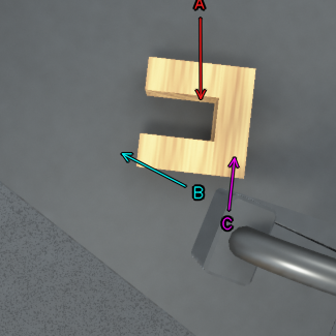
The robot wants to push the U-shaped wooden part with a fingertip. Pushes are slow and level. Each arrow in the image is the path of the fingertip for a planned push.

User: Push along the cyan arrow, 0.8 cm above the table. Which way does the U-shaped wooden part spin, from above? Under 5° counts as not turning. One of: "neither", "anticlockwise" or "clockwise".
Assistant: clockwise
